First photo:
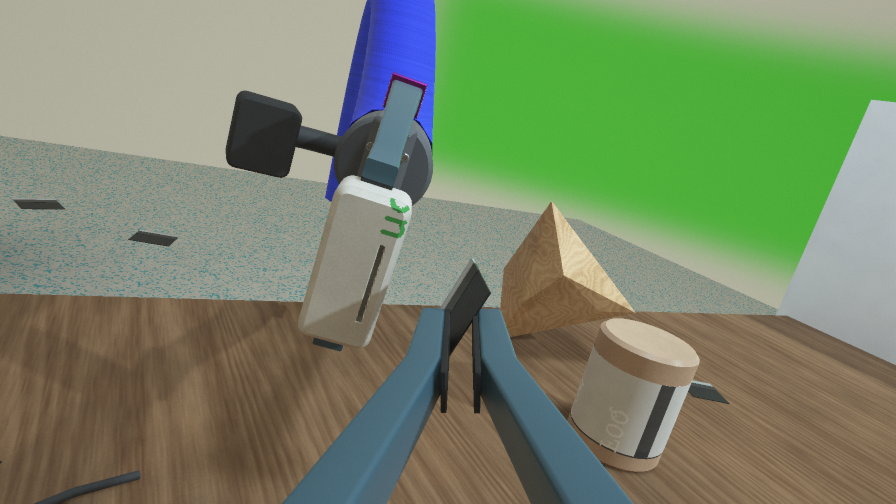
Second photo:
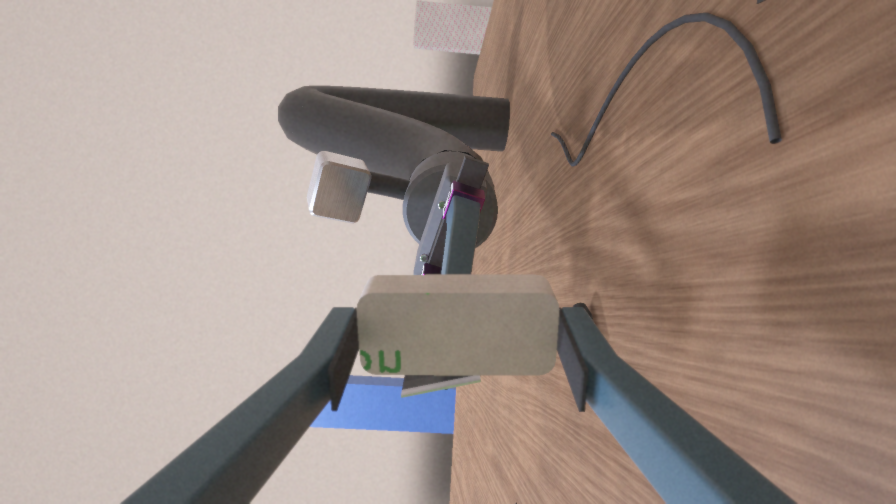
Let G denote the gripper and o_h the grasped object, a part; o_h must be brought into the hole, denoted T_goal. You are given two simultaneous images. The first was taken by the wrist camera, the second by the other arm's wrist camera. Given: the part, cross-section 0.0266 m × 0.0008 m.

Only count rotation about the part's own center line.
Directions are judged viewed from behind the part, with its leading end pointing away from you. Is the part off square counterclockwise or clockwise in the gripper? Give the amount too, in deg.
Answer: Clockwise, 31°

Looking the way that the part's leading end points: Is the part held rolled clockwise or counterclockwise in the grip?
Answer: Clockwise

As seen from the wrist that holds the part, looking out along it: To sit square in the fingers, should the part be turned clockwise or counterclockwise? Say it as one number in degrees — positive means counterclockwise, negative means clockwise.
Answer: +31
